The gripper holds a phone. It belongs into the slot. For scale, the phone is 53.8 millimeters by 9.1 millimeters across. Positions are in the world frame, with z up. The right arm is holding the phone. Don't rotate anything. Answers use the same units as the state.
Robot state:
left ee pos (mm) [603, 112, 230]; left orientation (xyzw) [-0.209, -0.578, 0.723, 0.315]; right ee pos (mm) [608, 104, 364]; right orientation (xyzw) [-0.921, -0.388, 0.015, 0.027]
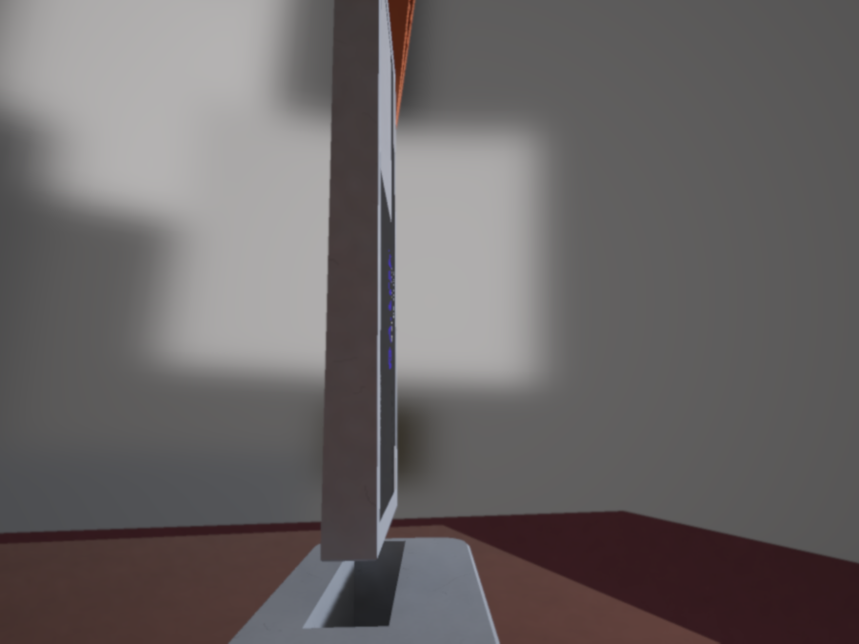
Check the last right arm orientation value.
[-0.921, -0.388, 0.015, 0.027]
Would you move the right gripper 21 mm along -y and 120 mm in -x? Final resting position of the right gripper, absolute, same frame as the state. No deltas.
[488, 83, 364]
